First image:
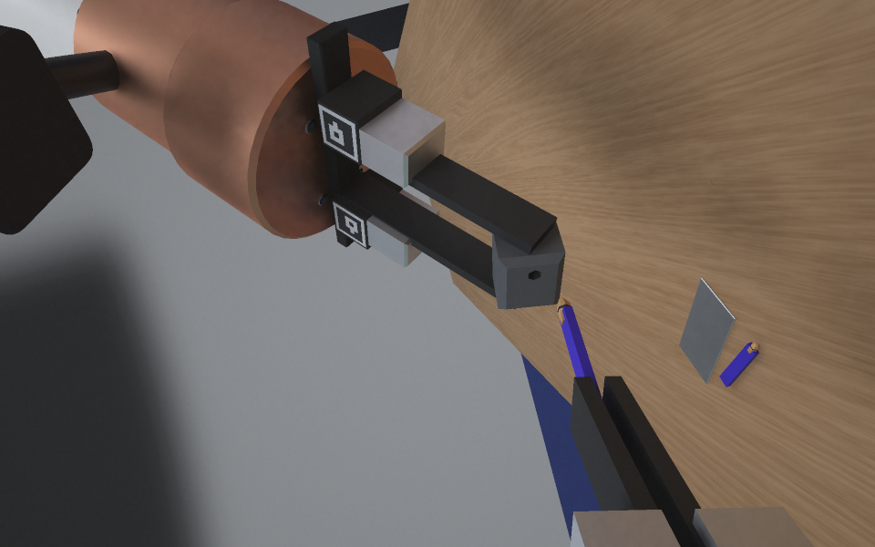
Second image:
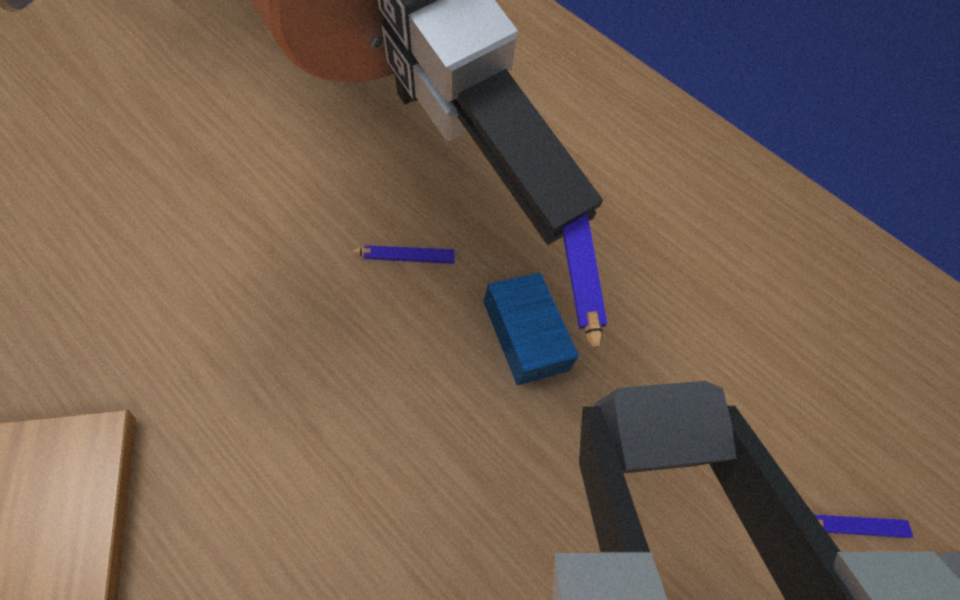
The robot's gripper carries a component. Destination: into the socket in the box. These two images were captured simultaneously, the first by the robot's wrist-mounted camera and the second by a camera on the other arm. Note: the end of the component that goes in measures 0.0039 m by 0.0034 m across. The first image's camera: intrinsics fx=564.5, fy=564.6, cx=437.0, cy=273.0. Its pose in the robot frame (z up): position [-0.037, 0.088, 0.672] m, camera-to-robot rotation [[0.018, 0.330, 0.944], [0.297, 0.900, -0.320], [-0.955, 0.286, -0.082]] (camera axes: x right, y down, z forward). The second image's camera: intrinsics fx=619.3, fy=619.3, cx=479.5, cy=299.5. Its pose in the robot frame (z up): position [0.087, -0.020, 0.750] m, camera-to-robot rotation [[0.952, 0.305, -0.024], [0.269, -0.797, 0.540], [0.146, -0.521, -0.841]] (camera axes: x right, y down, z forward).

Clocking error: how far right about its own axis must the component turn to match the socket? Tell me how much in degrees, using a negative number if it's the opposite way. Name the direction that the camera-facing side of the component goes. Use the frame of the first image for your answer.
-4.0

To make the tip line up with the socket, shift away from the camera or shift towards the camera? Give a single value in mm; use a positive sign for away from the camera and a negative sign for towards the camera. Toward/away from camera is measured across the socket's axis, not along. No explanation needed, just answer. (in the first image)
1.5

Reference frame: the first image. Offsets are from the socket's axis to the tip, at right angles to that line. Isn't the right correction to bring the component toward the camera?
No

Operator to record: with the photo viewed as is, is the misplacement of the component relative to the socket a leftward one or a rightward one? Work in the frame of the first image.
Rightward

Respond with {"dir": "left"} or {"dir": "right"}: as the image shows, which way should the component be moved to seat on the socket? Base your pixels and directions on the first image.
{"dir": "left"}

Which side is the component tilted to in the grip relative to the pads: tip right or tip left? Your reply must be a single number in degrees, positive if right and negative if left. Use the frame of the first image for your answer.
-3.8
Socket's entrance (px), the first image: (534, 275)
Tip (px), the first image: (561, 299)
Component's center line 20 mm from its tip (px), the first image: (580, 360)
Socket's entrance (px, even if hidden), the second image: (624, 393)
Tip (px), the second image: (596, 346)
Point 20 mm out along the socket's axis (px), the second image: (608, 306)
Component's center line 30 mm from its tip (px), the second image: (576, 229)
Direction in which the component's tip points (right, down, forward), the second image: [0.11, 0.93, -0.34]
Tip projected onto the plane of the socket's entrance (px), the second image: (605, 399)
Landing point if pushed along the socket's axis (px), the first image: (552, 267)
